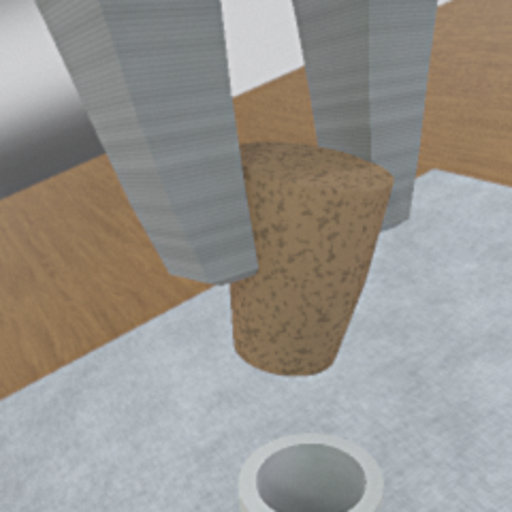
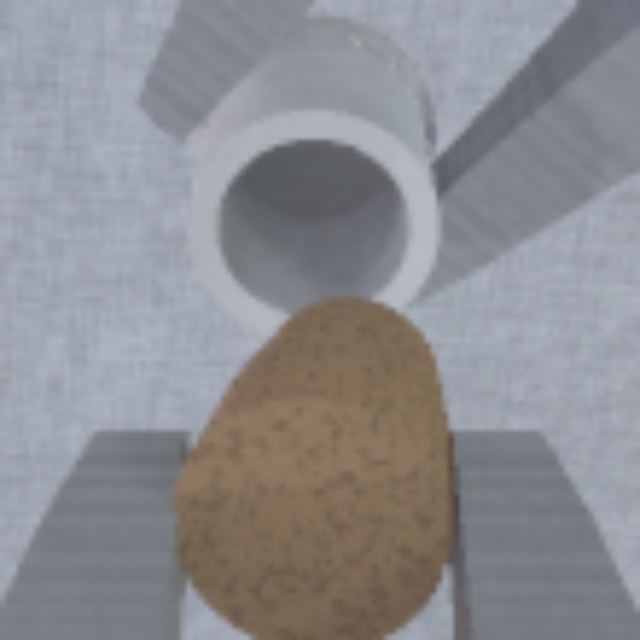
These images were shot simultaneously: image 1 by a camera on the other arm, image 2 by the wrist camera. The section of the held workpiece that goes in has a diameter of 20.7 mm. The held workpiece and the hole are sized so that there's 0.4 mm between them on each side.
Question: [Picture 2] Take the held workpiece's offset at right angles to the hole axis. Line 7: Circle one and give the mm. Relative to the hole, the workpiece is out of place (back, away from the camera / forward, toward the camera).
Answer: Back, away from the camera, 2.7 mm
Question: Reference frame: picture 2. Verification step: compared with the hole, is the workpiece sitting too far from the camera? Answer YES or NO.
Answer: YES
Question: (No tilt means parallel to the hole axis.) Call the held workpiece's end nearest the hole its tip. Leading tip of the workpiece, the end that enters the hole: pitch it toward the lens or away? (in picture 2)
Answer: Toward the lens
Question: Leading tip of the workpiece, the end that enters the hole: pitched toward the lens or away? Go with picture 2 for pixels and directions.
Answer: Away
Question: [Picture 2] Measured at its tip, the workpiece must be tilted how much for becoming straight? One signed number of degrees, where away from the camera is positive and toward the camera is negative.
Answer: -5°
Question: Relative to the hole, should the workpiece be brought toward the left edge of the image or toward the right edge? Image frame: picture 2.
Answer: It should be brought toward the left edge.
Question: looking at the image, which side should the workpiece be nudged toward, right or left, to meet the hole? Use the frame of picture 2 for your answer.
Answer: left
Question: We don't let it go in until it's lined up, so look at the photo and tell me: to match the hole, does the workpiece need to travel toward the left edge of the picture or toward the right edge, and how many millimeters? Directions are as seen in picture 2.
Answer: Toward the left edge, 3.6 mm
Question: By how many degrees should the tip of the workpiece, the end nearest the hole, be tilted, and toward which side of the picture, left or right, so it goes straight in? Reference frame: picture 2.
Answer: 7° to the left
